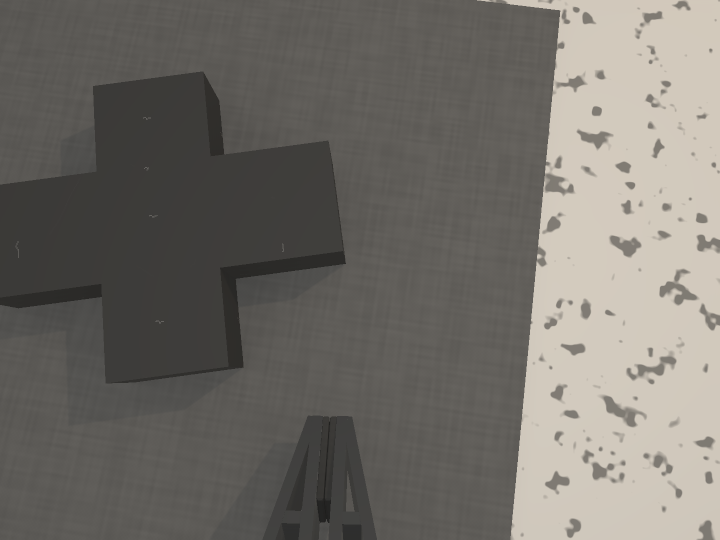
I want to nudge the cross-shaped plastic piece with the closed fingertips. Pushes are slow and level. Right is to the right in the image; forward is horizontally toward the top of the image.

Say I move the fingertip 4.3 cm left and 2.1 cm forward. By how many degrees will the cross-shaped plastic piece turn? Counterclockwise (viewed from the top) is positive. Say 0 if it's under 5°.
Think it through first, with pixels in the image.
The push goes from [330, 429] to [167, 344].
In the image, it goes mostly left.
The center of mass is at [168, 227].
The push's line passes below the center of mass.
Pushing left, below the center of mass, turns it clockwise.
Answer: -17

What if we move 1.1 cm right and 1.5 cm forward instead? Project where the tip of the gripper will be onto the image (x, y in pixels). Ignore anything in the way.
[374, 368]

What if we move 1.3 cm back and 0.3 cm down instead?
[331, 480]
